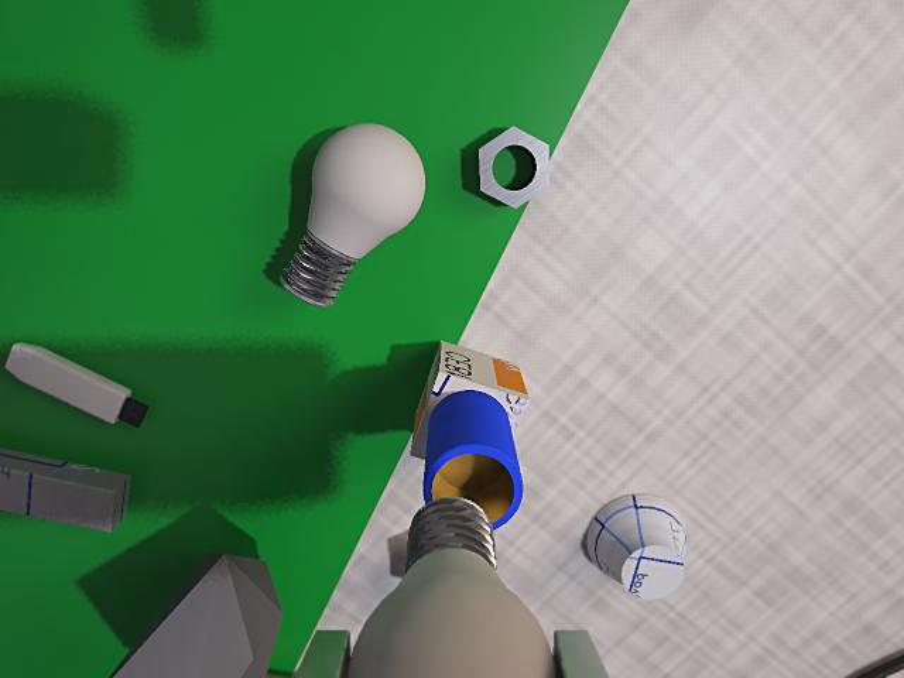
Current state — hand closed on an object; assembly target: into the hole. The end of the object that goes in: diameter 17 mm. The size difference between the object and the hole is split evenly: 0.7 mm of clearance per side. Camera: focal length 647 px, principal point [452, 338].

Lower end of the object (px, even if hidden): [450, 530]
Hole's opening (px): [473, 491]
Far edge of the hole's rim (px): [473, 527]
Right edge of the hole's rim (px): [514, 489]
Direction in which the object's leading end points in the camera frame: [-0.01, -0.33, 0.94]
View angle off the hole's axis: 29 deg
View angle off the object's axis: 36 deg
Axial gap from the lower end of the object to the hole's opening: 16.1 mm
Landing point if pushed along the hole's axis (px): [450, 490]
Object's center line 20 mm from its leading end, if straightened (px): [450, 596]
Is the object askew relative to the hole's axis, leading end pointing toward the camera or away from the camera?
Toward
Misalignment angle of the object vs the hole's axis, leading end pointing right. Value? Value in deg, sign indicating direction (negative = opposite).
0
